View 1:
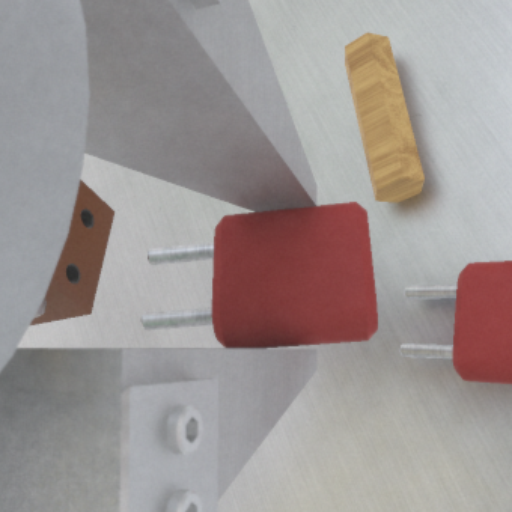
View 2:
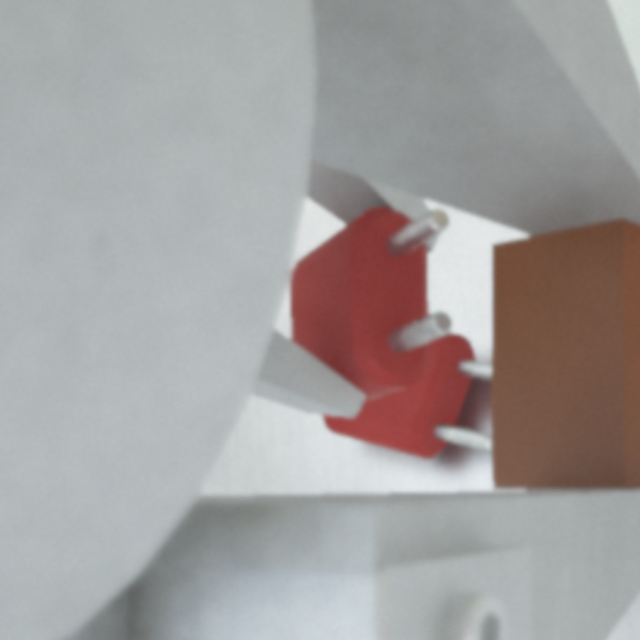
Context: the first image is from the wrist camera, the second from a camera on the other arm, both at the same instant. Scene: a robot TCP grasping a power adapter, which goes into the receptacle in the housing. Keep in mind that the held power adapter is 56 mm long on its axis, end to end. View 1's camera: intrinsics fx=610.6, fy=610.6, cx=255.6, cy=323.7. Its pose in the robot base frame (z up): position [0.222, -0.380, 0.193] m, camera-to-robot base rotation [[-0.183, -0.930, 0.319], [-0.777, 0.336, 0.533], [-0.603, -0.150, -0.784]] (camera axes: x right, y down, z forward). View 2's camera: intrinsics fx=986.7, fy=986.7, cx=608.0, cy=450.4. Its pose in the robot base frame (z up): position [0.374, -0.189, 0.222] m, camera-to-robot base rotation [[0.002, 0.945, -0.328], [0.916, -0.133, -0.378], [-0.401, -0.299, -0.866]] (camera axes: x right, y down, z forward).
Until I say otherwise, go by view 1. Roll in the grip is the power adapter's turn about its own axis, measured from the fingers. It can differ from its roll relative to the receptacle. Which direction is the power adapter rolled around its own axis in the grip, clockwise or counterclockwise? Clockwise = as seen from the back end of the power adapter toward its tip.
clockwise
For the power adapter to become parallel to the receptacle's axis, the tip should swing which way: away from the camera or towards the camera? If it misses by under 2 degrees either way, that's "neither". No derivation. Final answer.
away
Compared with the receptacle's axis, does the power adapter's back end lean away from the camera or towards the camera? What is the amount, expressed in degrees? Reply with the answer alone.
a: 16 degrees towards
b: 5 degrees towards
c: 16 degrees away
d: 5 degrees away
c
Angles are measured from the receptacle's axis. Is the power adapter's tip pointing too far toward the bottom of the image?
No
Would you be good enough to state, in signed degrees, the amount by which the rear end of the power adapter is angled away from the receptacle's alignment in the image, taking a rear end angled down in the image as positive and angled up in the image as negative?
+7°
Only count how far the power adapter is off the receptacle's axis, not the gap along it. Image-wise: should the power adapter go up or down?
Up
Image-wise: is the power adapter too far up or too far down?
Too far down
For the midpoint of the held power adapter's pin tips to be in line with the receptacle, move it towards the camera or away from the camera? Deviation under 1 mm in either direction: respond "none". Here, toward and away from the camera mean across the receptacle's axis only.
away
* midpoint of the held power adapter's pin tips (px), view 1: (146, 288)
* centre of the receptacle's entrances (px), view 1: (80, 245)
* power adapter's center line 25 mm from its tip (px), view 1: (243, 280)
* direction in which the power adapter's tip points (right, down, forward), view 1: [-0.99, 0.08, 0.14]
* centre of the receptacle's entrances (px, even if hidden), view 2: (550, 361)
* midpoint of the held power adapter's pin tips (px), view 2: (442, 270)
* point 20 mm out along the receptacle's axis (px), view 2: (461, 370)
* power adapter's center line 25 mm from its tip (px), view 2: (382, 301)
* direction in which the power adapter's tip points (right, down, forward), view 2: [0.61, -0.11, -0.79]
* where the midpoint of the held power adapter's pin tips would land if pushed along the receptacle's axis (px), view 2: (554, 249)
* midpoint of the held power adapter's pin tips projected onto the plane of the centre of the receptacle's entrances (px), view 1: (68, 304)
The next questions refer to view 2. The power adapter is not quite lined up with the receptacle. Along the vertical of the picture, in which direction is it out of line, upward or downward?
Upward
